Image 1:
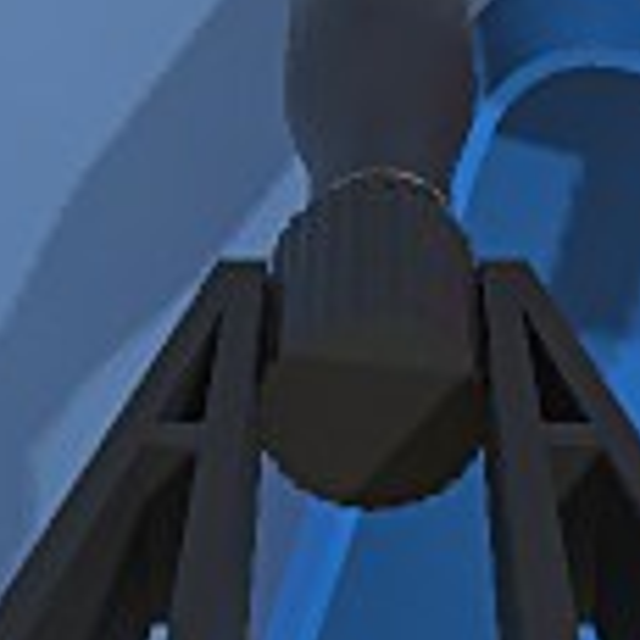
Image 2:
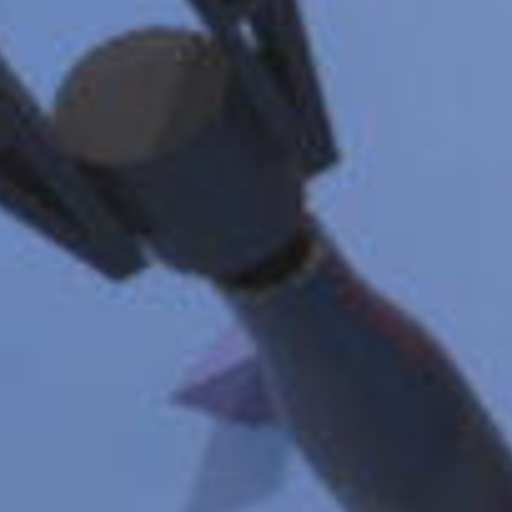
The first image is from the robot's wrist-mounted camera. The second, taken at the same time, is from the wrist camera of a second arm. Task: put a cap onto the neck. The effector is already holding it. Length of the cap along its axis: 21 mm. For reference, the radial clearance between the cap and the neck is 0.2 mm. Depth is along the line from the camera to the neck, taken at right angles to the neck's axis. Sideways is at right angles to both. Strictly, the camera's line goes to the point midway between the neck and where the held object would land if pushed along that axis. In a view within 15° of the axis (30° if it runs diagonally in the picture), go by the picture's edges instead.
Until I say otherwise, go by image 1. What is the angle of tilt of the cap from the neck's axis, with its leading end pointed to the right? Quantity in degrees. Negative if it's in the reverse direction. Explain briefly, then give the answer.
Leading end at [373, 275]
20 mm back along its center line: [373, 403]
If it were straight, that would be at [373, 403]
The difference has a component of 0.1 px to the right
At about 12.9 px/mm, that's 0.1 / 12.9 = 0.0 mm
Its back end leans asin(0.0 / 20) = 0° that way
Answer: 0

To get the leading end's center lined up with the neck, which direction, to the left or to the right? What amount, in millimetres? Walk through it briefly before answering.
Leading end at [373, 275], neck at [381, 237]
Gap along the axis ≈ 7.9 mm
Pushed straight on, it lands at [373, 232]
Its miss has a component of 8.5 px to the left
Scale that way ≈ 10.93 px/mm
Offset = 8.5 / 10.93 = 0.8 mm
Answer: 0.8 mm right
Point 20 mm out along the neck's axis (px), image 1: [382, 354]
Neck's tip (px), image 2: [262, 247]
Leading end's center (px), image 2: [225, 209]
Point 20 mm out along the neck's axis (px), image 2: [188, 145]
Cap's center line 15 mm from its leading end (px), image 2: [167, 129]
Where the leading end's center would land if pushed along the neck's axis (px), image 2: [254, 248]
